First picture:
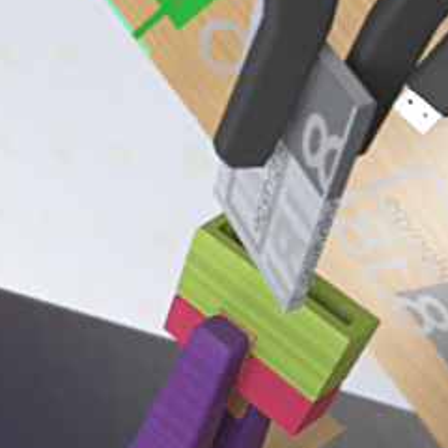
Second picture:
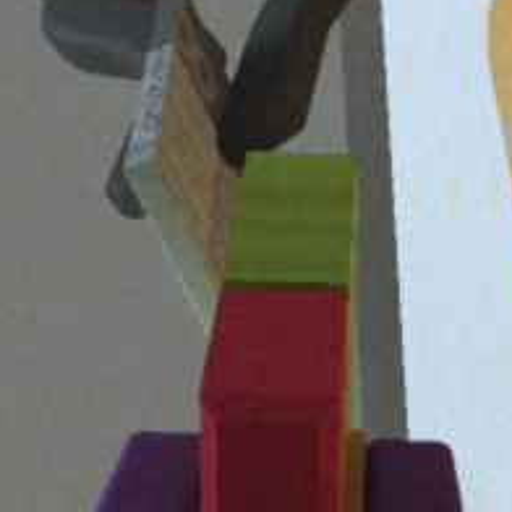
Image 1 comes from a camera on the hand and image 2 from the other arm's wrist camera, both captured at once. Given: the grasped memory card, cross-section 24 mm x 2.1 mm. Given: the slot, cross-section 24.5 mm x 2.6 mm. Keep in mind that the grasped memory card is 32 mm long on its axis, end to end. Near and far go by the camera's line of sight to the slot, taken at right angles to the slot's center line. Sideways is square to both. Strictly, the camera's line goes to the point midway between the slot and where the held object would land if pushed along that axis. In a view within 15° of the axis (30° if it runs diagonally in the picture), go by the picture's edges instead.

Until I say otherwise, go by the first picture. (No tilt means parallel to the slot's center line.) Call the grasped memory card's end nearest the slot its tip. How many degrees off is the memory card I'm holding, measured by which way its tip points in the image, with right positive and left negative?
4.5°

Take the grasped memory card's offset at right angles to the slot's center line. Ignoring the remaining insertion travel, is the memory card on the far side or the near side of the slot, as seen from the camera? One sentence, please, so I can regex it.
It is on the near side.

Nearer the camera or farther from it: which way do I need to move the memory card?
Farther from it.

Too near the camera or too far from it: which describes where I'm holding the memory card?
Too near the camera.

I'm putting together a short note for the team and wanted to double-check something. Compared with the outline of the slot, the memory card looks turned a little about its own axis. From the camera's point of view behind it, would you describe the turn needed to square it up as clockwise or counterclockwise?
Counterclockwise

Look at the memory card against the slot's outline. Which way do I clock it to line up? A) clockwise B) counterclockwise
B

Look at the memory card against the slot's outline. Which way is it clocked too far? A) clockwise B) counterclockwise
A

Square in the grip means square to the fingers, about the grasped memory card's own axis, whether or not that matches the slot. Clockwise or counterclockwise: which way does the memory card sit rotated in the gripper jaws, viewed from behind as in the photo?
Counterclockwise

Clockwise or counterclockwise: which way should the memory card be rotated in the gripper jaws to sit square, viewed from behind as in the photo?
Clockwise

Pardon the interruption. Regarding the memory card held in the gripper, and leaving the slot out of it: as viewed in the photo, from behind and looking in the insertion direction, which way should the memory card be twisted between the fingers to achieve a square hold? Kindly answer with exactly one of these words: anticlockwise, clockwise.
clockwise

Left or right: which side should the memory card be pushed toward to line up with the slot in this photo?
right
